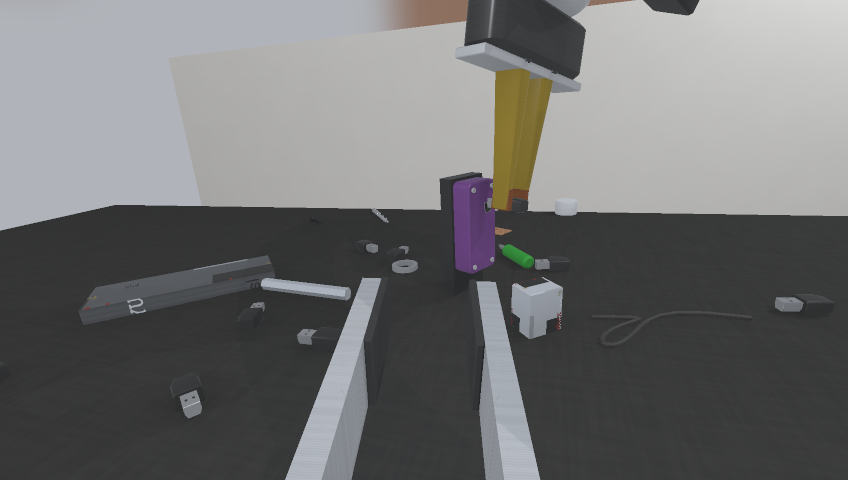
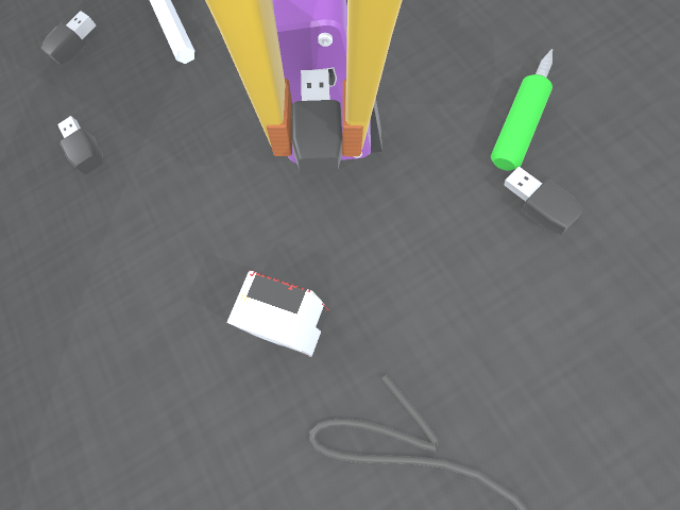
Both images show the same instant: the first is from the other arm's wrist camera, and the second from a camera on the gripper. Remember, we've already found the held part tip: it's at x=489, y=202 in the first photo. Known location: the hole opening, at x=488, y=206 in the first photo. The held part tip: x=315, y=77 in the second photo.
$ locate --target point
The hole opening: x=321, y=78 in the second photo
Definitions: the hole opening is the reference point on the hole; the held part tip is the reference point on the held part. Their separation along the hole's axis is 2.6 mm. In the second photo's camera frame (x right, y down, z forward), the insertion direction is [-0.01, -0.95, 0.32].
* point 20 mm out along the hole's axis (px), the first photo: x=509, y=210
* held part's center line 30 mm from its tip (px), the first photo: x=524, y=206
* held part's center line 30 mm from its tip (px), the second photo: x=318, y=165
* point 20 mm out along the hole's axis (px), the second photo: x=321, y=135
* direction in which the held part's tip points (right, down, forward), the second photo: [-0.05, -0.94, 0.35]
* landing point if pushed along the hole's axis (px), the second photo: x=315, y=70
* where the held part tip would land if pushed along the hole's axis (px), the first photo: x=487, y=202
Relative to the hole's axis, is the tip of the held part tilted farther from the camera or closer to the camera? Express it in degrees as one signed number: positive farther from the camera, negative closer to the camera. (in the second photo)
+1.6
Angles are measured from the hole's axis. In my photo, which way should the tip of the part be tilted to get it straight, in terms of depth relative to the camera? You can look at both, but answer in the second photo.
Toward the camera
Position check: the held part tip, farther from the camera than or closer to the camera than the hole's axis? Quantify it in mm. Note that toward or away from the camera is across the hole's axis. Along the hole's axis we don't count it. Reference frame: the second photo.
closer, 4 mm
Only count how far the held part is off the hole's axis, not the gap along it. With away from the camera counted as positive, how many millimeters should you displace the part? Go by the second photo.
4 mm
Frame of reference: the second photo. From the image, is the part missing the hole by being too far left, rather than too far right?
Yes
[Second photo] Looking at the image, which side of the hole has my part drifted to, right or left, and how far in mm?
Left, 2 mm
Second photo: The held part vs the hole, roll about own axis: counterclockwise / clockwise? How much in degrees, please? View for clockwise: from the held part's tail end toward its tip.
clockwise, 10.0°
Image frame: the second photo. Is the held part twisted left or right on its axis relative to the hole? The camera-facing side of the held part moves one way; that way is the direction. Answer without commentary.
right
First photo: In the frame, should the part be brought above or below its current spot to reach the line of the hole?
Below
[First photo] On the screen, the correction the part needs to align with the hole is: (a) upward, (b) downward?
(b) downward
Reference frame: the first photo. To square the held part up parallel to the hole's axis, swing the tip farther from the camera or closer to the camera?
farther
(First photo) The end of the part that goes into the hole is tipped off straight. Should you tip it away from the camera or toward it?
away
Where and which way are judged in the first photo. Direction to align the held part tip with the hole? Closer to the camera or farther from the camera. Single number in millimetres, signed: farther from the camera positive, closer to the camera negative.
+2
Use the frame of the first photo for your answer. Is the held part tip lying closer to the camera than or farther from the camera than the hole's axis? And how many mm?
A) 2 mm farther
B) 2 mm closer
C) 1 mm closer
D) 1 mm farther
B
